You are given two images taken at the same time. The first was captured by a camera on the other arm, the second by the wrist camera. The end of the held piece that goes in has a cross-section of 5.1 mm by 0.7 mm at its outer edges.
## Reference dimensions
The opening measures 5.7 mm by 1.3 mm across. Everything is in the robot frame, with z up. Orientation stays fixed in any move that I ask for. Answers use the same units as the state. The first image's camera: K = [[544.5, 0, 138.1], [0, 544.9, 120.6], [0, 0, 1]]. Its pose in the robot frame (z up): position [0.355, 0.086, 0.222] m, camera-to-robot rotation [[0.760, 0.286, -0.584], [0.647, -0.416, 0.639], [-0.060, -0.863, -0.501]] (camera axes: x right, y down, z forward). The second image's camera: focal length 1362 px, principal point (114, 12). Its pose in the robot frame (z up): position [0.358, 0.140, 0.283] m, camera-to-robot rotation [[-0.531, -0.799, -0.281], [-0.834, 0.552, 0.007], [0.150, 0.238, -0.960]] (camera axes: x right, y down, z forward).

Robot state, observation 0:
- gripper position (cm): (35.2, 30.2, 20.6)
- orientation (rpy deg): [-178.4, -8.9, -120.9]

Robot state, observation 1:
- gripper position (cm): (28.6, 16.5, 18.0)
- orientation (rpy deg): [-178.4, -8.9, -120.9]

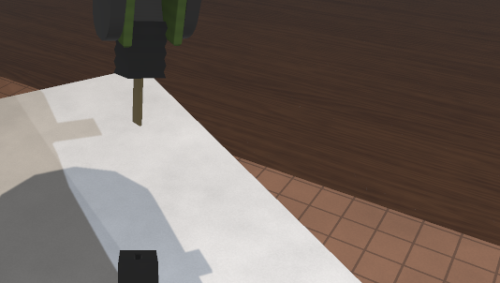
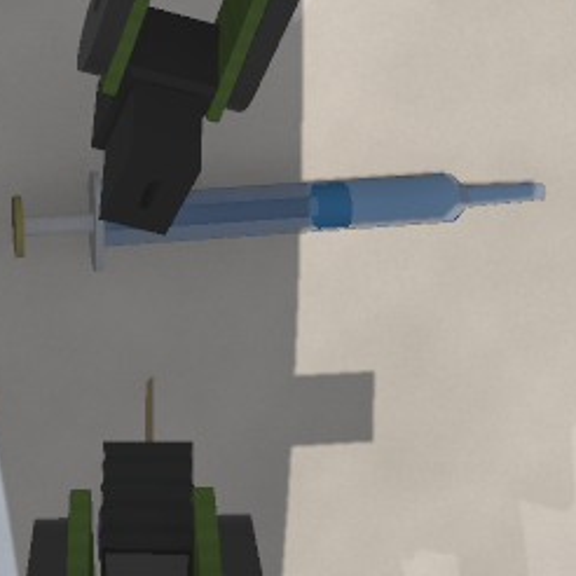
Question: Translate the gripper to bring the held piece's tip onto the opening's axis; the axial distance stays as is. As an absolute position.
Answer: (28.3, 16.8, 17.7)

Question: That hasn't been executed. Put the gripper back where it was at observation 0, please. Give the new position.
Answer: (35.2, 30.2, 20.6)
